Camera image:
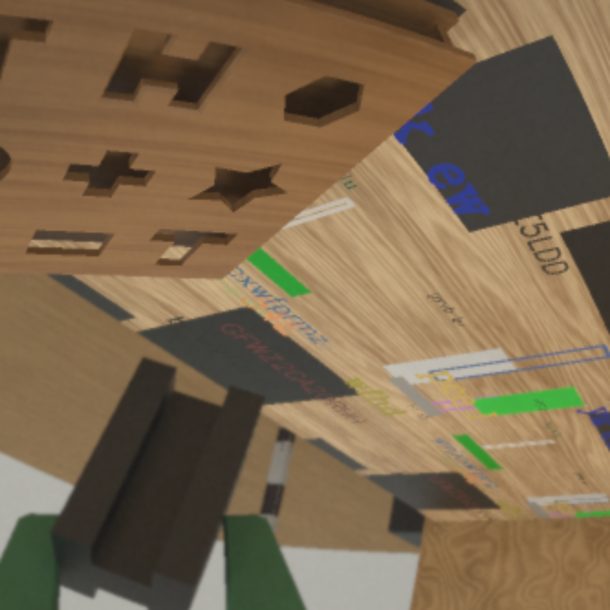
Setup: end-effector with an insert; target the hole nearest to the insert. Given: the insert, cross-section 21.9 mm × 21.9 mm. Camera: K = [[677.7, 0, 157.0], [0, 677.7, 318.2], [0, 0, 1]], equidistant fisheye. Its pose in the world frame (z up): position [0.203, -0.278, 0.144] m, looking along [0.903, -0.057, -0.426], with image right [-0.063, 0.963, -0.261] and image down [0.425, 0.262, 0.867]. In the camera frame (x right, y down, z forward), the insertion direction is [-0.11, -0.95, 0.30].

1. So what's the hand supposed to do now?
Swing the insert's back end 24° right and 31° away from the camera, pivoting on its tip. Turn it 21° clockwise, as seen from its back end. Shift the insert 4 mm right and 6 mm towards the camera. Then guide it straight in.
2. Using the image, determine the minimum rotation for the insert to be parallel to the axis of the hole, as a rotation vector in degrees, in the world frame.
[-29, 24, -6]
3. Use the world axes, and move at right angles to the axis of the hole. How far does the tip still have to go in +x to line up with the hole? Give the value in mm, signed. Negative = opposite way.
-7
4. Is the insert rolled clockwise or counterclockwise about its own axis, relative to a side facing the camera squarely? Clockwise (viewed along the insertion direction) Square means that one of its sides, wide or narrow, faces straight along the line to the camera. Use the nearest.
Counterclockwise
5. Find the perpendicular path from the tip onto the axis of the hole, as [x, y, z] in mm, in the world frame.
[-6.9, 3.2, -0.4]
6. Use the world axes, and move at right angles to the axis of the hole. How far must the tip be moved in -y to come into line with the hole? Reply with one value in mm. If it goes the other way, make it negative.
-3
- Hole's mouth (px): [170, 75]
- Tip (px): [196, 414]
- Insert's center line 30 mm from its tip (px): [134, 556]
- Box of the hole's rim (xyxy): [103, 33, 241, 111]
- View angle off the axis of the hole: 52°
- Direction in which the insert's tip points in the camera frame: [0.36, -0.66, 0.66]
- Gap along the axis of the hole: 69 mm
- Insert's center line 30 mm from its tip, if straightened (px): [217, 579]
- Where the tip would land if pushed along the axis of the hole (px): [153, 95]
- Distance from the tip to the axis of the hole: 8 mm
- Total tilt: 38°
